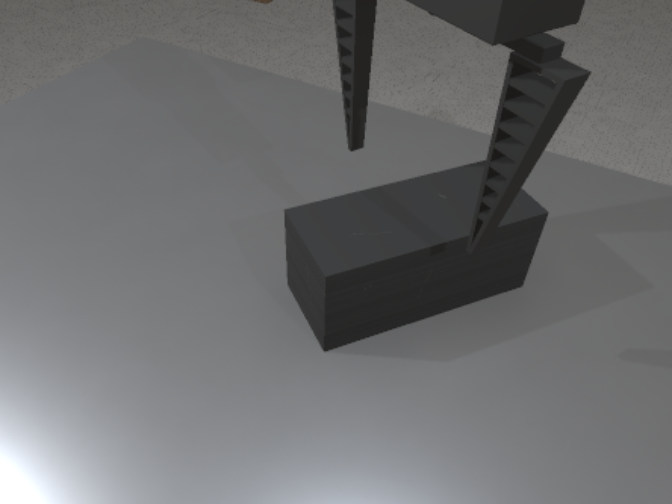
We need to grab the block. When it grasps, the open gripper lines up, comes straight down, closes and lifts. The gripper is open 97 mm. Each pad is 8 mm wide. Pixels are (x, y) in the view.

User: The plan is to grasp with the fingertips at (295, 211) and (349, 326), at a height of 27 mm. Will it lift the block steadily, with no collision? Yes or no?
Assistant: Yes
